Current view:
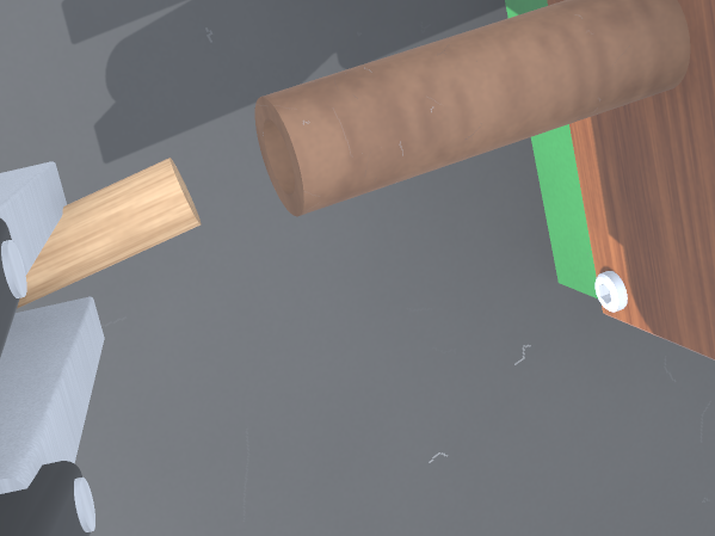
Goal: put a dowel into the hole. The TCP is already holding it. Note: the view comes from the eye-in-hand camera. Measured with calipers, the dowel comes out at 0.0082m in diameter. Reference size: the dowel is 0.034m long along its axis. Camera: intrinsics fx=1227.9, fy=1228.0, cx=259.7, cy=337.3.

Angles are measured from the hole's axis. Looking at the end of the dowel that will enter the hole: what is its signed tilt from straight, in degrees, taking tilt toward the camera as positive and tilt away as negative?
14.9°
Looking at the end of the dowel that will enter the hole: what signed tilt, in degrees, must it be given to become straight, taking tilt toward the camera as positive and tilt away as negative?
-14.9°
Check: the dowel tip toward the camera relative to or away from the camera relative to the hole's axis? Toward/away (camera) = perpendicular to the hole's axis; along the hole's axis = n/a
Away
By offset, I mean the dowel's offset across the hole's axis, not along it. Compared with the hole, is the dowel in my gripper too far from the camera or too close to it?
It's too far from the camera.
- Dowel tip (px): (185, 191)
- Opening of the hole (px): (278, 157)
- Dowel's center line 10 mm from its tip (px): (104, 228)
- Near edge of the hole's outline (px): (289, 153)
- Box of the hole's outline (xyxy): [263, 118, 294, 195]
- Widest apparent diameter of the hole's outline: 80 px
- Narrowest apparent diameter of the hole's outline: 21 px
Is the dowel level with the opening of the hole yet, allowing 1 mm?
No
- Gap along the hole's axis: 10.4 mm
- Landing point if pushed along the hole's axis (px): (271, 162)
